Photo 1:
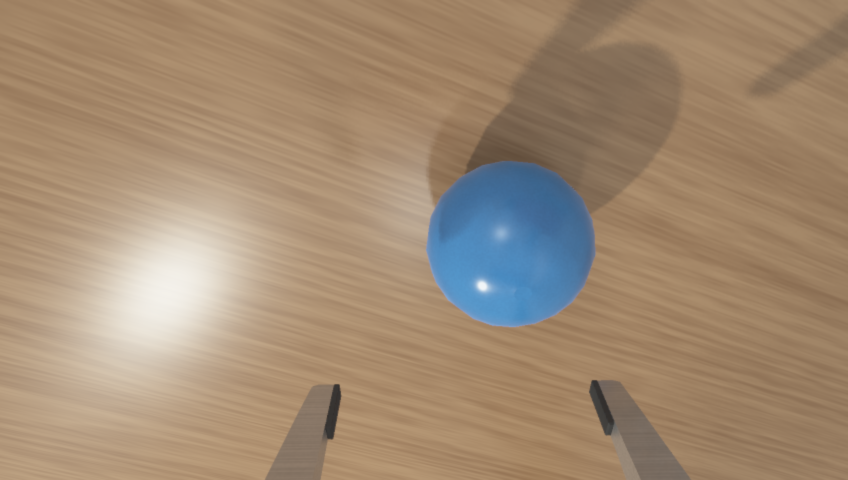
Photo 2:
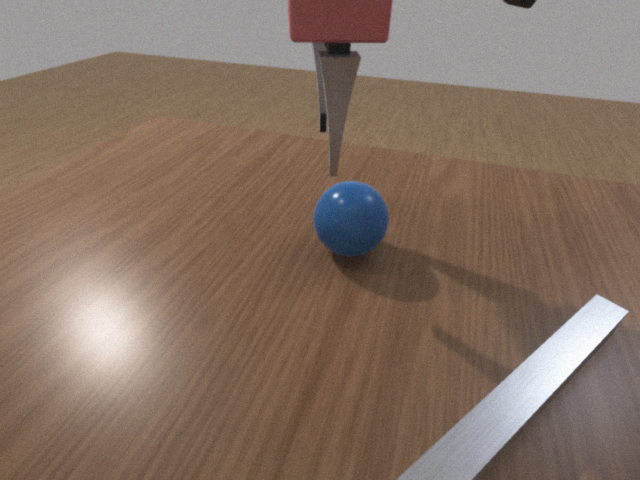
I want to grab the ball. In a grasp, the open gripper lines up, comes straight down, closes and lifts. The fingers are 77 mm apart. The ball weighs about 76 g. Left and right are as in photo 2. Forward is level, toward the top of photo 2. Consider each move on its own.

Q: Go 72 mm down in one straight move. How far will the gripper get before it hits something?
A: About 34 mm

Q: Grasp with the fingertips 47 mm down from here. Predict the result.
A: A finger hits the ball on the way in.

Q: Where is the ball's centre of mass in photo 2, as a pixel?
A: (350, 218)

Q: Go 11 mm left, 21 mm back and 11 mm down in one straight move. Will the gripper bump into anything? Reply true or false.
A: false

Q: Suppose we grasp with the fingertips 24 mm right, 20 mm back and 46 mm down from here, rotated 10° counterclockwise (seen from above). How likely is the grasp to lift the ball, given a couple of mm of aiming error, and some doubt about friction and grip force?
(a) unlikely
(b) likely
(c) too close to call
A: b

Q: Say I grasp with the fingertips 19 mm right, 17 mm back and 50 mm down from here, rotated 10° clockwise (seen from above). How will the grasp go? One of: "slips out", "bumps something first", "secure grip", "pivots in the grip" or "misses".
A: secure grip
